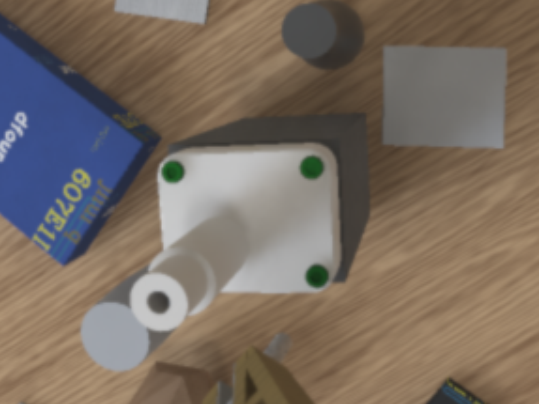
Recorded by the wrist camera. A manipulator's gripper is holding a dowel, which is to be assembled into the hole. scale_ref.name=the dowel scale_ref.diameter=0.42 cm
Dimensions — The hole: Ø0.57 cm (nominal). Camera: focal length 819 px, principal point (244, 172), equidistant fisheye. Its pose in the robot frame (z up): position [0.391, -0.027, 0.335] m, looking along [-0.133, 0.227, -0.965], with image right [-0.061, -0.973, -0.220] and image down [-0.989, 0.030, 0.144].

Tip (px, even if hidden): (283, 341)
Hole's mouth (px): (158, 302)
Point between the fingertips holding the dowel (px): (244, 383)
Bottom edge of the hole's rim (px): (158, 313)
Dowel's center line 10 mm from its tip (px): (273, 356)
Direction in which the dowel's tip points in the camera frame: [0.25, -0.11, 0.96]
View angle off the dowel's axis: 22°
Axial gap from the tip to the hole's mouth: 7.6 mm
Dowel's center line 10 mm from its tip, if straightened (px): (274, 357)
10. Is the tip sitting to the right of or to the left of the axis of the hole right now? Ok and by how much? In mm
Right, 31.1 mm
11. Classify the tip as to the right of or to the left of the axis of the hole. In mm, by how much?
Right, 31.1 mm
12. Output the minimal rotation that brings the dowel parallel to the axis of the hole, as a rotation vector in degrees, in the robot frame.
[1, -2, 0]
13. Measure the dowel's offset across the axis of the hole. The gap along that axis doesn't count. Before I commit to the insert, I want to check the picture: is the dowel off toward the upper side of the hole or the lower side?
It's off toward the lower side in the picture.
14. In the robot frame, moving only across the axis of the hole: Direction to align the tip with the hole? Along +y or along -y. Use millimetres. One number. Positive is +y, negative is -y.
+30.8
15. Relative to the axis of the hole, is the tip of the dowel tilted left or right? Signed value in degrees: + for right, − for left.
+1
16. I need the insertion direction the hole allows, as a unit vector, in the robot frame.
[0.00, 0.00, -1.00]
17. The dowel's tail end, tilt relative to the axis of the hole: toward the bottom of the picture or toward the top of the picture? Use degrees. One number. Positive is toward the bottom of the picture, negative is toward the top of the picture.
-2
